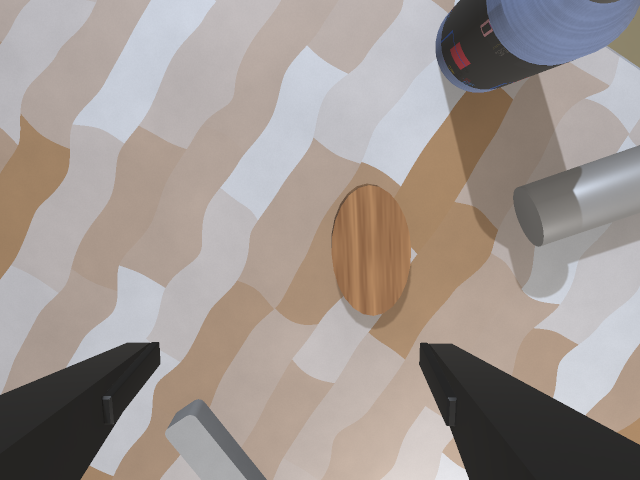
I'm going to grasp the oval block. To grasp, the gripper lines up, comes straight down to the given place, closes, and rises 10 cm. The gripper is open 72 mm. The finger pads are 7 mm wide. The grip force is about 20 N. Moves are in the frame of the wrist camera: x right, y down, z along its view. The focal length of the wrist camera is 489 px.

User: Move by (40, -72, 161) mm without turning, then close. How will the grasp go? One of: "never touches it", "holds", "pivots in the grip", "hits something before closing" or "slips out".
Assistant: never touches it
